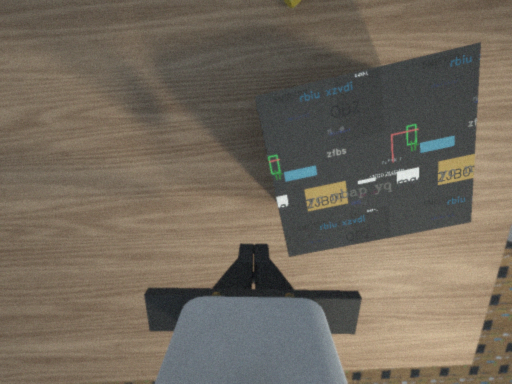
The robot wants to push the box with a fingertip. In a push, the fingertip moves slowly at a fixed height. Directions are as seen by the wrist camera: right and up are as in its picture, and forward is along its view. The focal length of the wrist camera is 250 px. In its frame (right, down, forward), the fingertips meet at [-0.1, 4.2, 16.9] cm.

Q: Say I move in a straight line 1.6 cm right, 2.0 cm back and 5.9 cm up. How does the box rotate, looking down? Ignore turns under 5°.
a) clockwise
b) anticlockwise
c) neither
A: a

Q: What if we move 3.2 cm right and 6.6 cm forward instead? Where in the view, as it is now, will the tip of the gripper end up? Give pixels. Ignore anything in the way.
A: [288, 236]

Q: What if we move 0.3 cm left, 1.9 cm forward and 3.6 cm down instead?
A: [249, 295]

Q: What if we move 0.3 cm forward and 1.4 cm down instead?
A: [253, 273]

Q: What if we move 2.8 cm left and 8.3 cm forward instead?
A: [227, 233]
